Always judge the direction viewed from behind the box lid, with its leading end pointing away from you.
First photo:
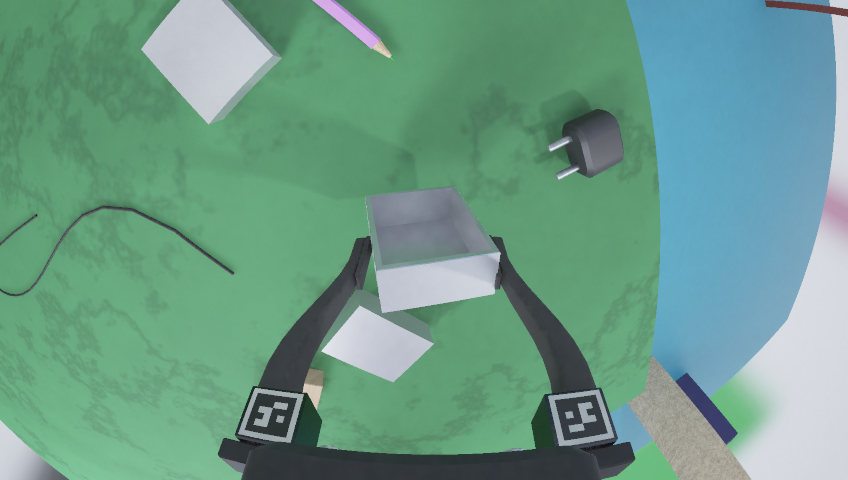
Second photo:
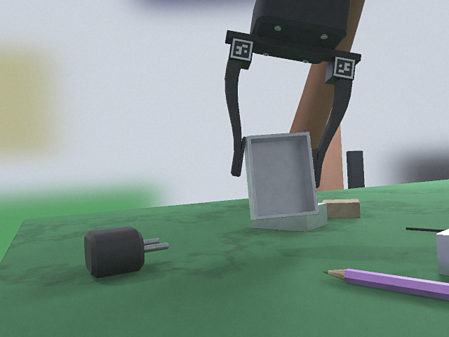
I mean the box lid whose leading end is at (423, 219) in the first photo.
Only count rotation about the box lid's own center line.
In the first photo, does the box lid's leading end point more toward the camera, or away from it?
Toward
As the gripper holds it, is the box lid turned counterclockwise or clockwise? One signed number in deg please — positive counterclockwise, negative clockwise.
-13
